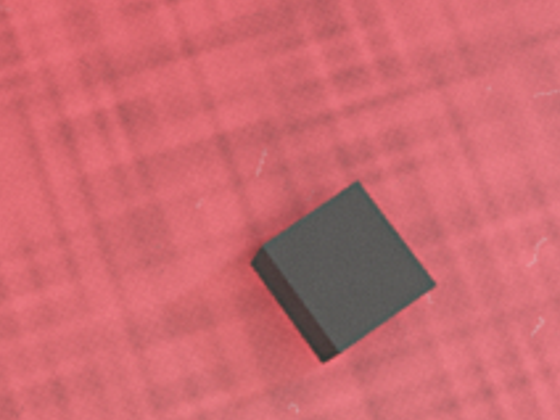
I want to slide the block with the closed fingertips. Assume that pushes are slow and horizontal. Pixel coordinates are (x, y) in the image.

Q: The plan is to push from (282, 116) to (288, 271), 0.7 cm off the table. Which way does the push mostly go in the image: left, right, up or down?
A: down

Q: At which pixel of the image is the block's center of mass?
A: (339, 274)

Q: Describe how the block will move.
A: It slides, and turns counterclockwise by about 20° (seen from above).
